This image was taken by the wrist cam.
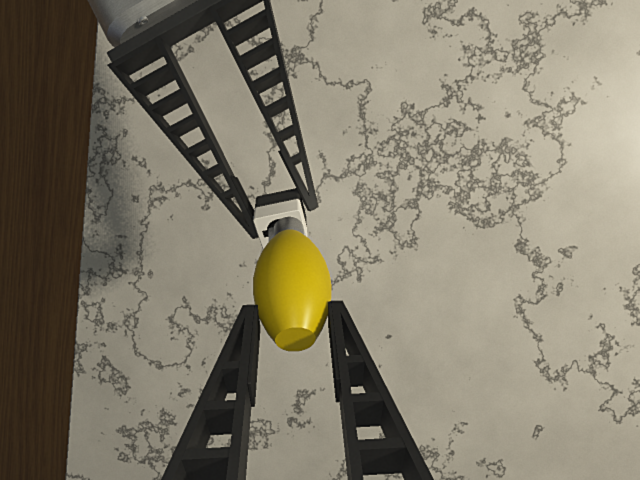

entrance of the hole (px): (280, 230)
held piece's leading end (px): (288, 227)
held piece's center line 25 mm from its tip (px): (291, 266)
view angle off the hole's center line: 34 deg
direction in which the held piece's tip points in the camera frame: [-0.08, -0.67, 0.73]
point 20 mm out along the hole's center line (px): (280, 254)
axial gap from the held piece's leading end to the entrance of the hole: 15.8 mm
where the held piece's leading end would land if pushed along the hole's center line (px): (288, 210)
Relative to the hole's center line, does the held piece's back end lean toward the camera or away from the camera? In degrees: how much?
7 deg away
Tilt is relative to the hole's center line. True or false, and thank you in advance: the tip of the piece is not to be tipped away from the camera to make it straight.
False
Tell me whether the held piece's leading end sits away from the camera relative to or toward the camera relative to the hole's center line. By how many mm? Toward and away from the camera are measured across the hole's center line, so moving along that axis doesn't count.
12.2 mm toward
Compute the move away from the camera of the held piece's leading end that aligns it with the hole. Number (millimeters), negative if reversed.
12.2
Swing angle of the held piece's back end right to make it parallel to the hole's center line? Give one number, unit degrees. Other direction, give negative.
-2
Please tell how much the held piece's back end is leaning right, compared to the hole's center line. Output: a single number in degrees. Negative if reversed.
2
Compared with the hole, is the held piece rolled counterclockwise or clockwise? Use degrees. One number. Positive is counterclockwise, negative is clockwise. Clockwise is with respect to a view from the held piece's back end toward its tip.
-3
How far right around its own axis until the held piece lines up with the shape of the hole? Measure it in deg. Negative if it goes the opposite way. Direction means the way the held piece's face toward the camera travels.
-3
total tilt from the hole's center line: 8 deg
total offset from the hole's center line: 12.8 mm
